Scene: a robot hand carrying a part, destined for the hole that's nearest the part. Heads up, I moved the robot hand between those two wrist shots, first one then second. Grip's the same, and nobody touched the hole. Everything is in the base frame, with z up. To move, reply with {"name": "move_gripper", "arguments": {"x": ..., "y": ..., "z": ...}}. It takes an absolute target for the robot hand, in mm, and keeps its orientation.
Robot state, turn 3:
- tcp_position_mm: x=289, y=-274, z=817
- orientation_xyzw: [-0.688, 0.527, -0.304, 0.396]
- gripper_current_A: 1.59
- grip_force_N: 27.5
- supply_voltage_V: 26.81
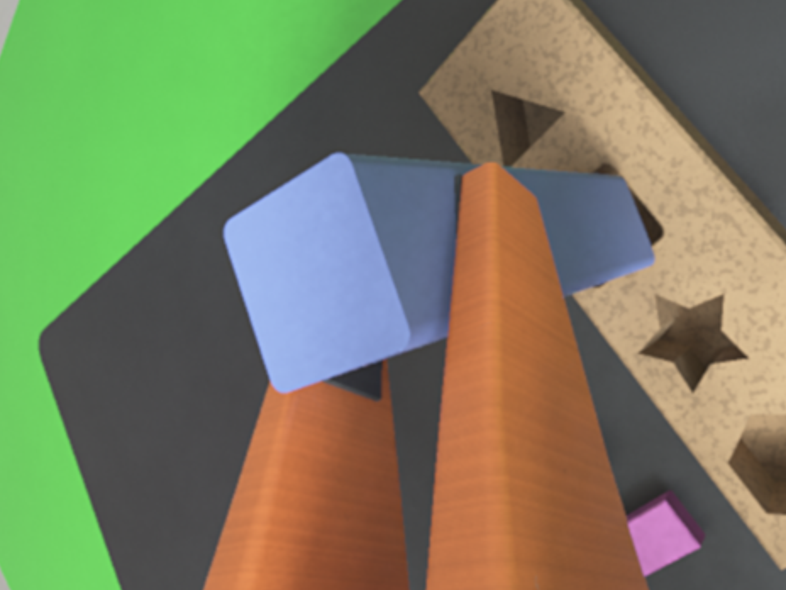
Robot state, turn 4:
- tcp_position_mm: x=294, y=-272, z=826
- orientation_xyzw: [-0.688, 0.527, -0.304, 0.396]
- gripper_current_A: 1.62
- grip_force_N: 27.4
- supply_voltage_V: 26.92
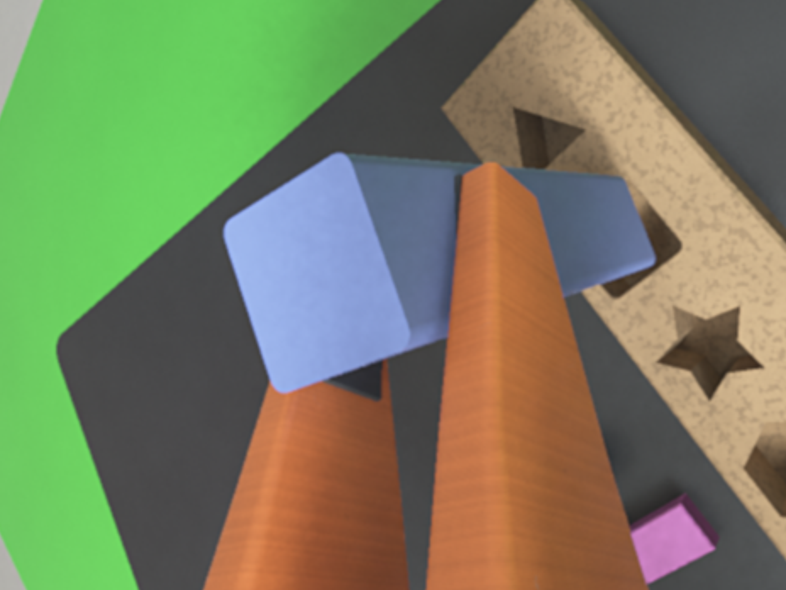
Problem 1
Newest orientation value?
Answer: [-0.688, 0.527, -0.304, 0.396]
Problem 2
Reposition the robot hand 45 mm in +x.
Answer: {"name": "move_gripper", "arguments": {"x": 339, "y": -272, "z": 826}}
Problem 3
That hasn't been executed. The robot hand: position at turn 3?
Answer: x=289, y=-274, z=817
